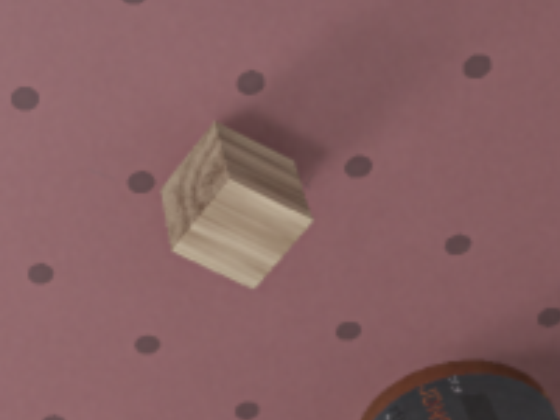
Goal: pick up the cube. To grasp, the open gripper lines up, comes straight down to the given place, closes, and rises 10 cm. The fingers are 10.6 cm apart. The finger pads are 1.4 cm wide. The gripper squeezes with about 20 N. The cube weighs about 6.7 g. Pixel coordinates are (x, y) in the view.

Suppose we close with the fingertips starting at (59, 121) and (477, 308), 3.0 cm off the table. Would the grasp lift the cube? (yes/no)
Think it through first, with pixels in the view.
Way in: clear.
Between the pads: nothing. They close 0.7 cm short of it.
Answer: no
